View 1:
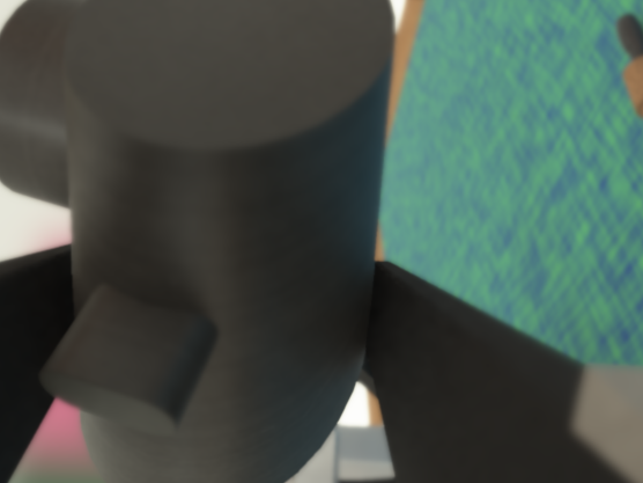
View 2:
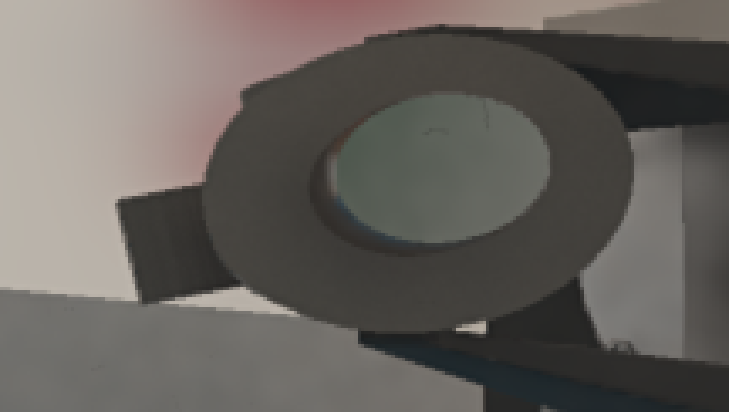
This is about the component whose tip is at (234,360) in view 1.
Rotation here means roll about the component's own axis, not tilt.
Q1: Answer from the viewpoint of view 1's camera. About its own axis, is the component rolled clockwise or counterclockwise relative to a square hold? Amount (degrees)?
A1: Clockwise, 15.9°
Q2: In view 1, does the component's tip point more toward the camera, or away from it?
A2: Away
